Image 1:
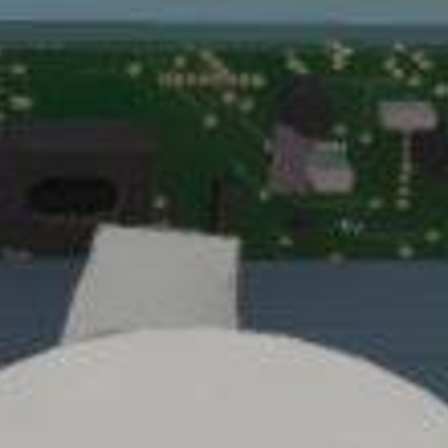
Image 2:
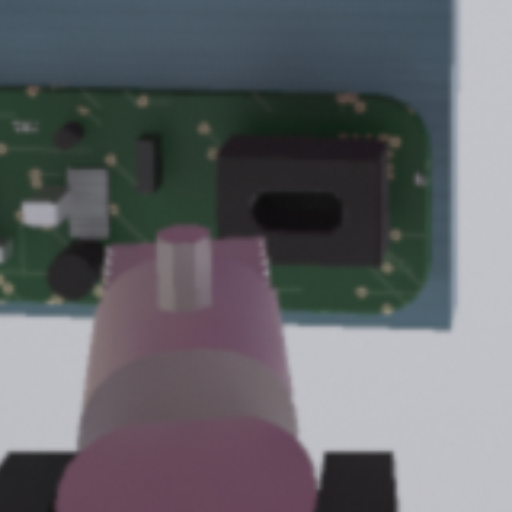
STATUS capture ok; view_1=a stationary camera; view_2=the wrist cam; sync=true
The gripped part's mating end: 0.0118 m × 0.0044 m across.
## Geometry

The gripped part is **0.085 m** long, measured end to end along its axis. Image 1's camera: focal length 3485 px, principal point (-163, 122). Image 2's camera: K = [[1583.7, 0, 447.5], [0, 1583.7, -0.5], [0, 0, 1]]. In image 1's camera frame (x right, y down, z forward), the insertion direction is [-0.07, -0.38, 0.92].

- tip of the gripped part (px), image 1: (172, 242)
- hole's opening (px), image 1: (73, 199)
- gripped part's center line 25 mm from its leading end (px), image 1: (155, 312)
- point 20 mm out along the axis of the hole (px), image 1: (92, 256)
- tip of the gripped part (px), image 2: (187, 255)
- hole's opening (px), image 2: (297, 212)
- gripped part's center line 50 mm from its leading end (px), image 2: (188, 426)
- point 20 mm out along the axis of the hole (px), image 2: (269, 258)
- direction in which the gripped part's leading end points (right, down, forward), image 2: [-0.16, -0.19, 0.97]
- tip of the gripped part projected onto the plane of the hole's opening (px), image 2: (217, 216)
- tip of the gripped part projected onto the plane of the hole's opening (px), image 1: (153, 193)
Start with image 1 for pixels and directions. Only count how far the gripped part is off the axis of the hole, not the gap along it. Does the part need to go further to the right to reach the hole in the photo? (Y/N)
N
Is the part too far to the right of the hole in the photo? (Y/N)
Y
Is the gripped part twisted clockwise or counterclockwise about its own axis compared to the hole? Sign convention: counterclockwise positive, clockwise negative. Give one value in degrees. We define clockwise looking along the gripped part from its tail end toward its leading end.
0
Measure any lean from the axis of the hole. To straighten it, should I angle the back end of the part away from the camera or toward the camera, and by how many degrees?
Away from the camera, 7 degrees
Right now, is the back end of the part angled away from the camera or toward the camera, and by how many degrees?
Toward the camera, 7 degrees
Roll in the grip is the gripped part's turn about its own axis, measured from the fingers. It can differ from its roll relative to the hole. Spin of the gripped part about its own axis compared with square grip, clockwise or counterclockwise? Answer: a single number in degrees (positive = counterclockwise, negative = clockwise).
0
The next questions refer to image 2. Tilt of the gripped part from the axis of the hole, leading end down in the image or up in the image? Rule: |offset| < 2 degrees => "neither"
neither
